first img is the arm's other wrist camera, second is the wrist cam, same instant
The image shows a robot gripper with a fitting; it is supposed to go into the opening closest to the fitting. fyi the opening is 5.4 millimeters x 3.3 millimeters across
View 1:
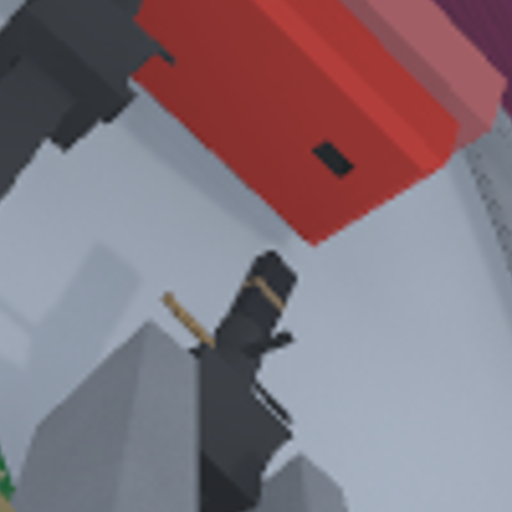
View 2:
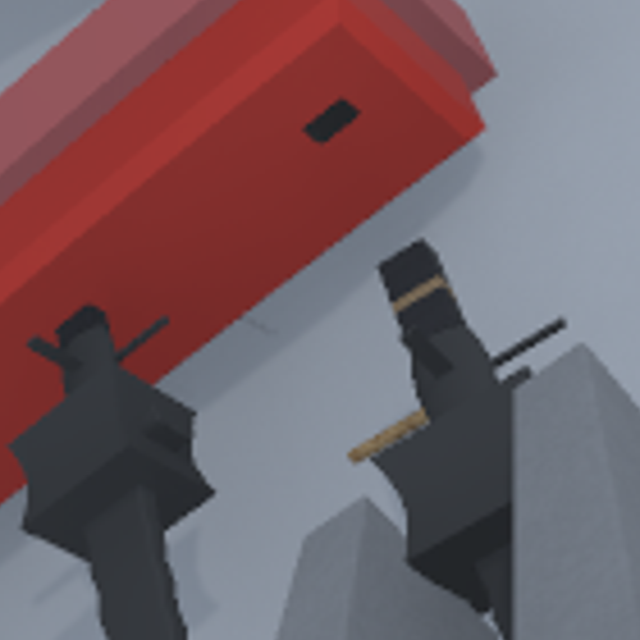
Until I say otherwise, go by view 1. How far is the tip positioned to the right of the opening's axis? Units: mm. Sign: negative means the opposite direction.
-1
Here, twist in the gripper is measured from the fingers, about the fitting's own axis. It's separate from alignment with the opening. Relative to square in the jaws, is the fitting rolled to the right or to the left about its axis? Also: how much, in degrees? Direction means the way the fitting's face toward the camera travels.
right, 7°
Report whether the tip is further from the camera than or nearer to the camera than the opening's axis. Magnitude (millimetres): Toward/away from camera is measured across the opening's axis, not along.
further, 3 mm
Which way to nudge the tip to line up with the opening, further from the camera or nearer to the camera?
nearer
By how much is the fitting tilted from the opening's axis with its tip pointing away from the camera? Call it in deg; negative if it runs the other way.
0
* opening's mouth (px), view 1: (333, 159)
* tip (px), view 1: (276, 267)
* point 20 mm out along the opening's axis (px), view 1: (286, 258)
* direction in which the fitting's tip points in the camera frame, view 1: [0.38, -0.67, 0.64]
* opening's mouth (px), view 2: (331, 121)
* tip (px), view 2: (406, 259)
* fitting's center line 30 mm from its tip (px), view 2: (506, 510)
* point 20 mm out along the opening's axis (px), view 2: (383, 256)
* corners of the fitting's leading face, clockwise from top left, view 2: (375, 265), (422, 236), (438, 254), (391, 282)
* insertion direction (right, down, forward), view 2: [-0.29, -0.70, 0.65]
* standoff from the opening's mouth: 19 mm
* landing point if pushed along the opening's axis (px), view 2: (356, 133)
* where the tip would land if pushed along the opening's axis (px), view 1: (321, 174)
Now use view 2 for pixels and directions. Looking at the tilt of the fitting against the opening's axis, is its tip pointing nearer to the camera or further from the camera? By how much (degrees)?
0°
